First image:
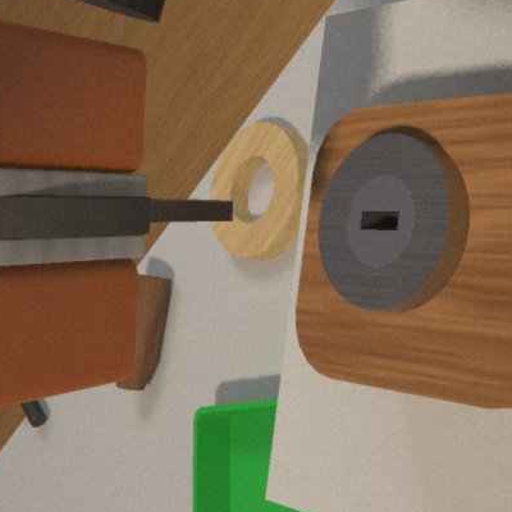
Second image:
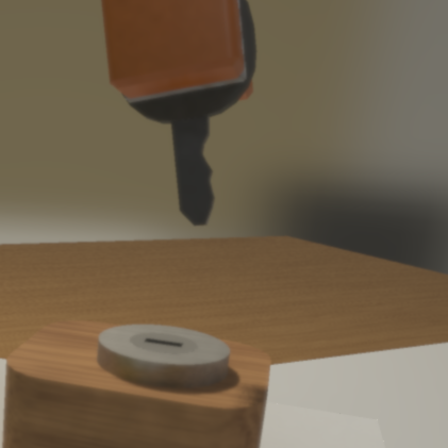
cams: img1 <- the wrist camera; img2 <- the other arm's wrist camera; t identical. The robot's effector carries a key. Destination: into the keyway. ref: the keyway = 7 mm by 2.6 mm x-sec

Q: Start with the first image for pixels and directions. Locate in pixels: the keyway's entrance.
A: (379, 220)

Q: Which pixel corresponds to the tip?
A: (227, 209)

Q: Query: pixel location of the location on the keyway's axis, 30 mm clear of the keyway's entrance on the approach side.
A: (197, 180)

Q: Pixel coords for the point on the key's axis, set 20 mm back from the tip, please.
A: (97, 209)

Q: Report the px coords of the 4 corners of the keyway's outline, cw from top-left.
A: (362, 210), (399, 211), (397, 230), (360, 229)

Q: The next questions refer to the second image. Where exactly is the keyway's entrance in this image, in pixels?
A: (163, 342)

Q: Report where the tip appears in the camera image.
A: (200, 225)

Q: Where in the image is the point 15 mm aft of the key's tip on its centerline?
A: (192, 142)

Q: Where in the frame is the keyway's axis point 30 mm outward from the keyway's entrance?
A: (180, 181)

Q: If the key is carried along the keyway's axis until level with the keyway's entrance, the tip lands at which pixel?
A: (187, 343)

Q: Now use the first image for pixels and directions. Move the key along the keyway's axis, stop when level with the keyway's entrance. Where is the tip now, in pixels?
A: (356, 235)

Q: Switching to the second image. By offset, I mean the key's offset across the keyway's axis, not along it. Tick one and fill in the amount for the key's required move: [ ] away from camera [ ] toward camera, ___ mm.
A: Toward camera, 1.6 mm

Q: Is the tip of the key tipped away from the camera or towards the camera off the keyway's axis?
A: towards

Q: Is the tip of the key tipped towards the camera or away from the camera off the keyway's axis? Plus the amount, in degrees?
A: 10° towards

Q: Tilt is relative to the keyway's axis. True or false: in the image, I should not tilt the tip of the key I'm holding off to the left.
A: False

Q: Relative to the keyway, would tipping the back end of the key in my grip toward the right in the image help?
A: Yes
